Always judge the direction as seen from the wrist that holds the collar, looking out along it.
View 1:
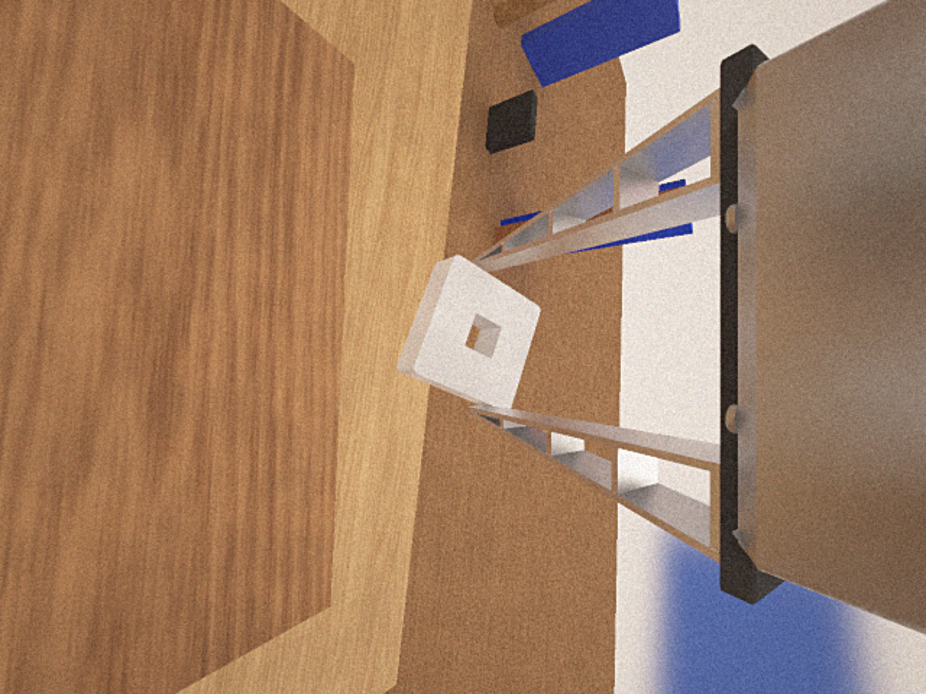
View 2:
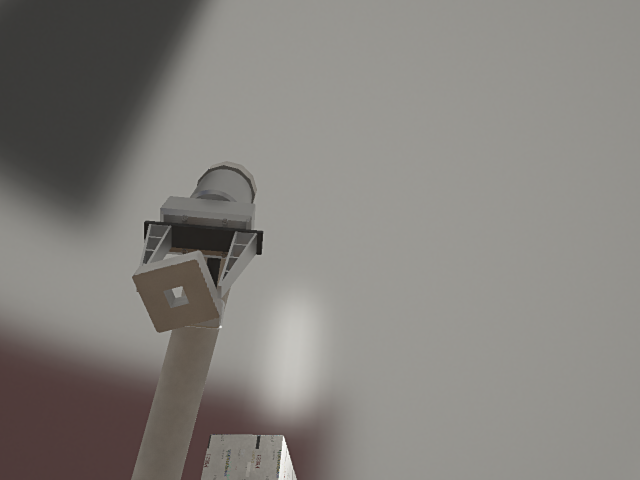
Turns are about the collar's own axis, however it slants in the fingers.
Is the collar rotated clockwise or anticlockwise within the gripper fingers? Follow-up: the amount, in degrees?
clockwise, 21°
